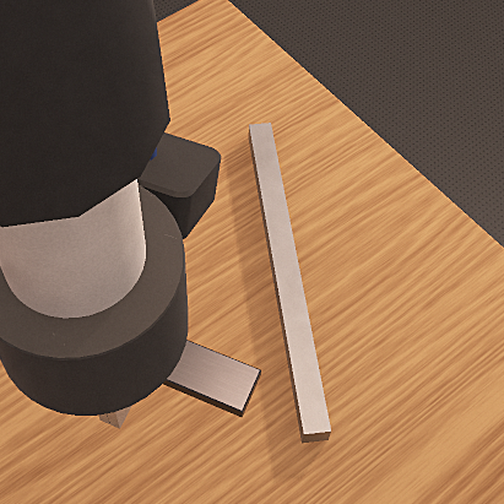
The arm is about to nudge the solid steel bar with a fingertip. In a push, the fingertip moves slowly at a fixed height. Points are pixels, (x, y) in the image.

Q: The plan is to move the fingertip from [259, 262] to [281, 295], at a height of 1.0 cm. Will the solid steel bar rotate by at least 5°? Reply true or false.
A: false
